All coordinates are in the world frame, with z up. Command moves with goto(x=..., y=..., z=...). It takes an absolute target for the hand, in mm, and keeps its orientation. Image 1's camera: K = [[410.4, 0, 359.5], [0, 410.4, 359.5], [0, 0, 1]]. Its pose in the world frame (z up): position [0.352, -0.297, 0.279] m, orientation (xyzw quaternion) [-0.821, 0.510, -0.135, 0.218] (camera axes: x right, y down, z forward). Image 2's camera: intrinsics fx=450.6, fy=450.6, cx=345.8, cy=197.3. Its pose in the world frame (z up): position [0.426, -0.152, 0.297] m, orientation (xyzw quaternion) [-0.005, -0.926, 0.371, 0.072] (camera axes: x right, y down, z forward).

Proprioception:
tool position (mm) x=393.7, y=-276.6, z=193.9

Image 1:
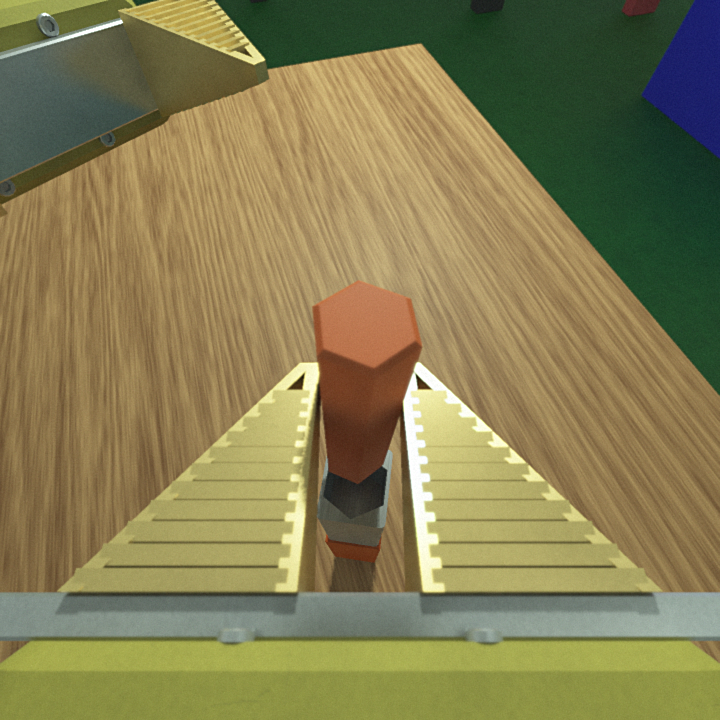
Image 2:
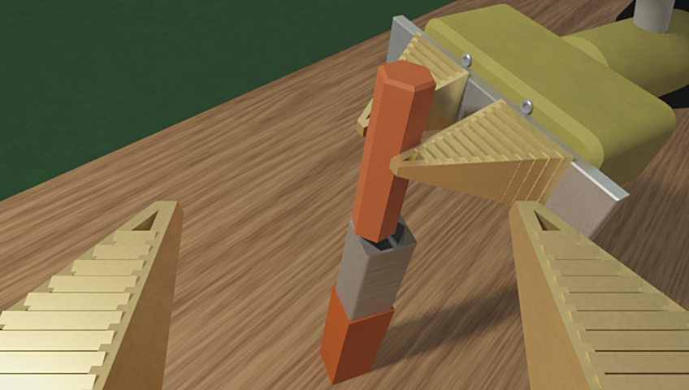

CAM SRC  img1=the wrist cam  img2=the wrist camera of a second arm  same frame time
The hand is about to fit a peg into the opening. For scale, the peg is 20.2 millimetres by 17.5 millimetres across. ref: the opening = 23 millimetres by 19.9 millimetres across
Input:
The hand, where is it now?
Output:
x=393.7, y=-276.6, z=193.9
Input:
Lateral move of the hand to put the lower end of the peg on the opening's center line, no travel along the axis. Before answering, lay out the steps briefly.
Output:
Now at x=393.7, y=-276.6, z=193.9
Move by x=-6.7, y=-3.9, z=0.0
x: 393.7 - 6.7 = 387.0
y: -276.6 - 3.9 = -280.5
z: 193.9 + 0.0 = 193.9
Answer: goto(x=387.0, y=-280.5, z=193.9)
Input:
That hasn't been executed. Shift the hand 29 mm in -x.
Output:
goto(x=364.7, y=-276.6, z=193.9)
